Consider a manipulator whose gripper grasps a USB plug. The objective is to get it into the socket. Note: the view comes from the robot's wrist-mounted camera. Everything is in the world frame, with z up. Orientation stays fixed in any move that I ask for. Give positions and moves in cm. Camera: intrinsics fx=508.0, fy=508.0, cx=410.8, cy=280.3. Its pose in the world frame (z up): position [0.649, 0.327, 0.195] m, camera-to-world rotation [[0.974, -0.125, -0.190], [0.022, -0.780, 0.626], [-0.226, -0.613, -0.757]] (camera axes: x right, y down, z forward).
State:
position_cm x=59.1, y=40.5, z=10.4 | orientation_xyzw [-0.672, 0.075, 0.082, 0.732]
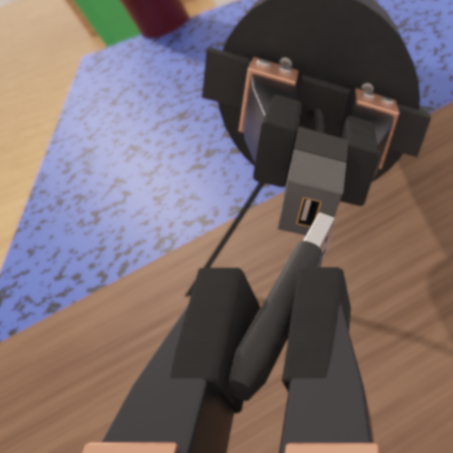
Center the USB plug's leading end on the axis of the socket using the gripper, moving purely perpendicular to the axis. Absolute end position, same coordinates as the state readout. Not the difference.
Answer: x=58.3, y=40.5, z=10.0
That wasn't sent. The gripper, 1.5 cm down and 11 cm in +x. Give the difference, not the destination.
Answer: x=11.0, y=0.0, z=-1.5
